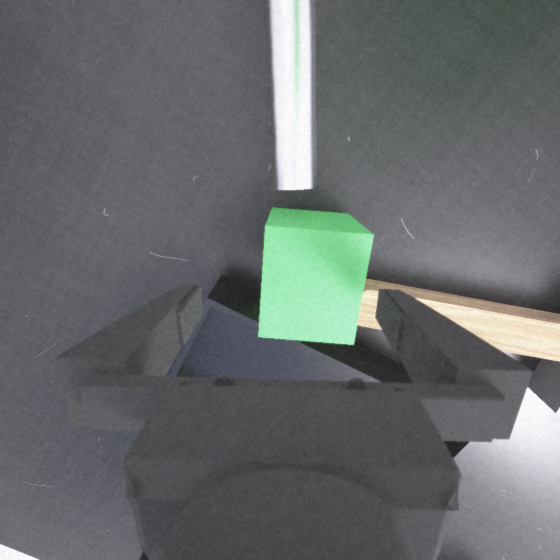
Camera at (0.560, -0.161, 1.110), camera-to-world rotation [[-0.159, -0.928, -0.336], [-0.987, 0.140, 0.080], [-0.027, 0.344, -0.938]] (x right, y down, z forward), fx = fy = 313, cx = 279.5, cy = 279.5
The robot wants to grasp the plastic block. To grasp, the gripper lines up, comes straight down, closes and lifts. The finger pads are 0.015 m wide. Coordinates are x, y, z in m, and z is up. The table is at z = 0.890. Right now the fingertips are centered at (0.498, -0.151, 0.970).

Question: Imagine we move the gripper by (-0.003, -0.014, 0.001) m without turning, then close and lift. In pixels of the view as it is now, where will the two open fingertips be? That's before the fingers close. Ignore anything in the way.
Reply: (231, 301) and (406, 305)

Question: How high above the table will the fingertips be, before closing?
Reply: 0.081 m

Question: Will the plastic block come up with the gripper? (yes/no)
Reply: no

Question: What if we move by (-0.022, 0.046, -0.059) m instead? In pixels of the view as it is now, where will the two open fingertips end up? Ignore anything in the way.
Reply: (168, 303) and (289, 306)

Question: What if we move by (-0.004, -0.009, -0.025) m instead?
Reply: (231, 285) and (381, 288)

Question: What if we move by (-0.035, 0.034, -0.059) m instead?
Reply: (189, 317) and (308, 320)
